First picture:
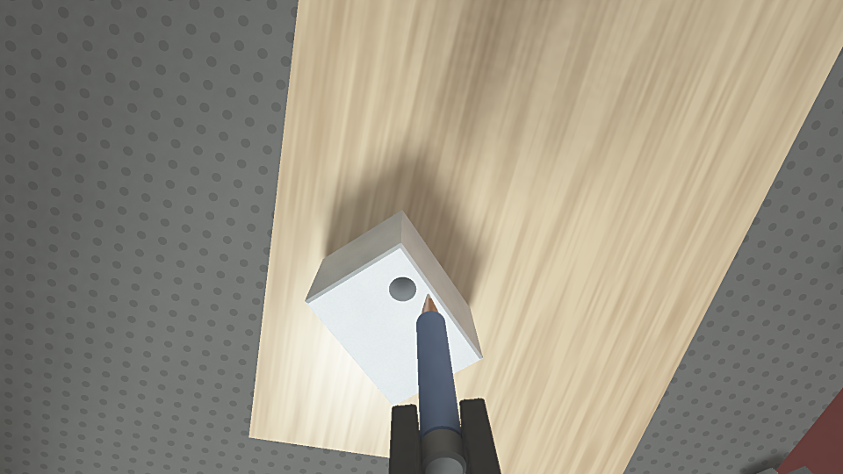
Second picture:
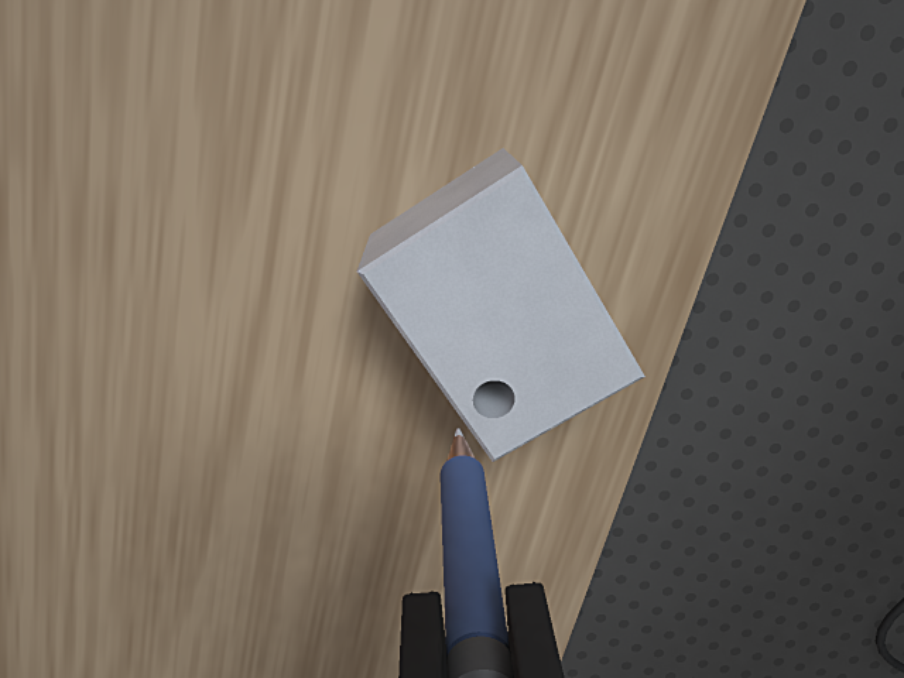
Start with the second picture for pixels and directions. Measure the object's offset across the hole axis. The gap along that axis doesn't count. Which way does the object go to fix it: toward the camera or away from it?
Toward the camera, 2 mm.

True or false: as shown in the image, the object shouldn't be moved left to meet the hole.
True

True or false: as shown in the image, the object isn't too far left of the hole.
False
